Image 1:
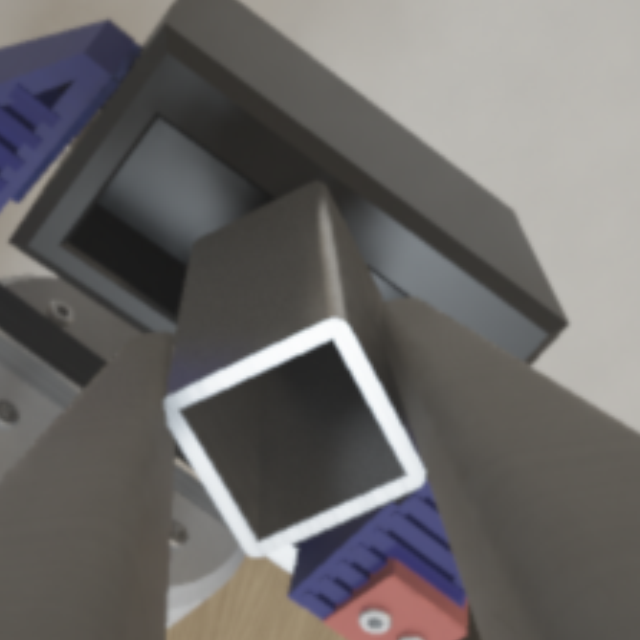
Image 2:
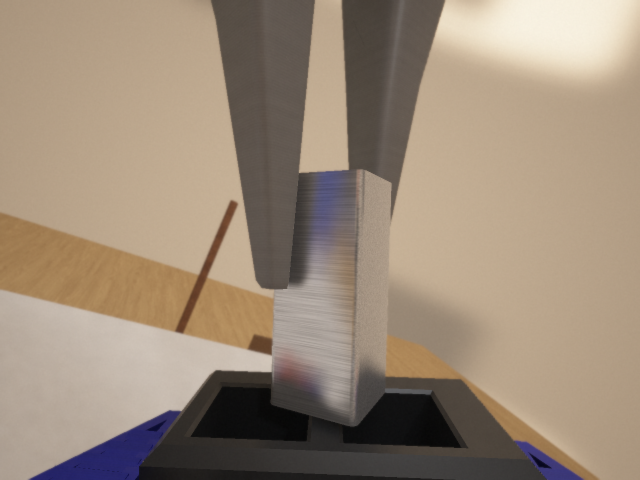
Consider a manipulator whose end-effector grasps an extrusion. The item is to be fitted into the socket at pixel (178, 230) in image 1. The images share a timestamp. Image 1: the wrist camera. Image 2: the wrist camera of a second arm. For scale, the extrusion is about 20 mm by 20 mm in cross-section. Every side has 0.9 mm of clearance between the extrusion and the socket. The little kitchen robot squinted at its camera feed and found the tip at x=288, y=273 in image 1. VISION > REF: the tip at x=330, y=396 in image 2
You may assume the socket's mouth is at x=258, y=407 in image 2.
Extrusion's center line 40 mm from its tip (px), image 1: x=293, y=403
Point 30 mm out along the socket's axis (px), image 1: x=151, y=321
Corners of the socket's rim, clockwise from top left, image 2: x=222, y=383, x=311, y=386, x=306, y=439, x=189, y=434
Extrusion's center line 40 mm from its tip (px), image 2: x=335, y=218
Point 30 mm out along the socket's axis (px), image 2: x=261, y=268
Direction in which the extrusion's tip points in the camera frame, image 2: [-0.03, 1.00, 0.01]
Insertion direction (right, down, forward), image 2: [-0.03, 1.00, 0.05]
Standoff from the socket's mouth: 0.9 mm
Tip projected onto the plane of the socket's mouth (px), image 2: x=330, y=400
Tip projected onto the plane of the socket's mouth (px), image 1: x=288, y=271
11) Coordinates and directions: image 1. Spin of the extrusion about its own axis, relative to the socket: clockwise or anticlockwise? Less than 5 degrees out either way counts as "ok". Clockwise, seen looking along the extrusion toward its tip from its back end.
Clockwise
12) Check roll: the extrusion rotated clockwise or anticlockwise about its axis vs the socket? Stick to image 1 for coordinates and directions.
Clockwise
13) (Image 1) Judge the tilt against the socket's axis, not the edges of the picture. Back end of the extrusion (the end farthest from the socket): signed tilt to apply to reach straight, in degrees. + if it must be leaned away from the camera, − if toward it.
2°
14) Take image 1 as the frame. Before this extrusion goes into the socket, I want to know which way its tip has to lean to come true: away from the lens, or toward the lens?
Toward the lens
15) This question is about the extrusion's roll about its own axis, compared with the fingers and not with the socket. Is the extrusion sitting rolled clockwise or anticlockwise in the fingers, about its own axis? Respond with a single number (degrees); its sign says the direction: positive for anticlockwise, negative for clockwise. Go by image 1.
+20
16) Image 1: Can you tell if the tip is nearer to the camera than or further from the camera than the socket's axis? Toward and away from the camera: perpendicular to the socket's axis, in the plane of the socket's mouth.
Further
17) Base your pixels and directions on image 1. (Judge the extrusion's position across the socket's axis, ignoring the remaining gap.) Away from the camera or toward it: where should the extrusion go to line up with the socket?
Toward it
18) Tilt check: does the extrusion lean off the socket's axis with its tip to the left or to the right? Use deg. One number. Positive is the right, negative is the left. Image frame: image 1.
-1
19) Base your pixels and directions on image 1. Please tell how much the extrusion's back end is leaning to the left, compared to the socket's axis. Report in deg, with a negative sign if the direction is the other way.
-1
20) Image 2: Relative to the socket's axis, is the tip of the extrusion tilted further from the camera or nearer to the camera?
Nearer
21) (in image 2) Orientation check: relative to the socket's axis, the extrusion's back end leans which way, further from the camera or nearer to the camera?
Further
